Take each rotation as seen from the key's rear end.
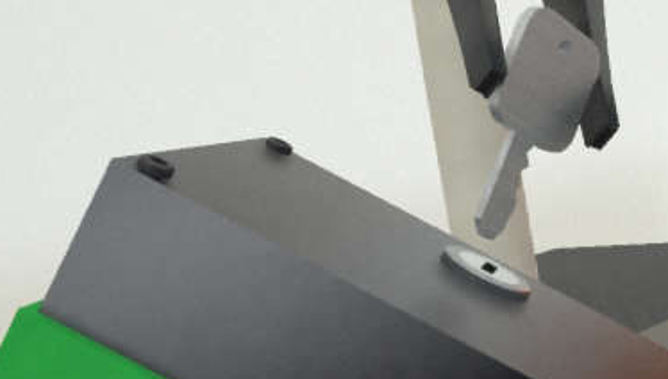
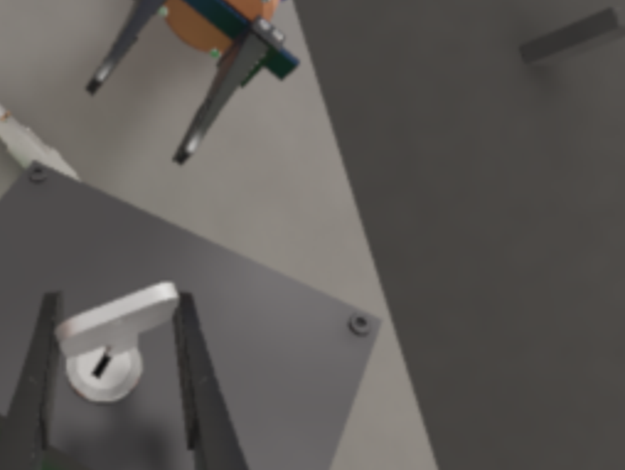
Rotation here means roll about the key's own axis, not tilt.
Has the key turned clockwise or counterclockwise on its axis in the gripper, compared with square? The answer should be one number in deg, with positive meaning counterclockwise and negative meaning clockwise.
21
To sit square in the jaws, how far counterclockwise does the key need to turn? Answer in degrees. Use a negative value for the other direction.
-21
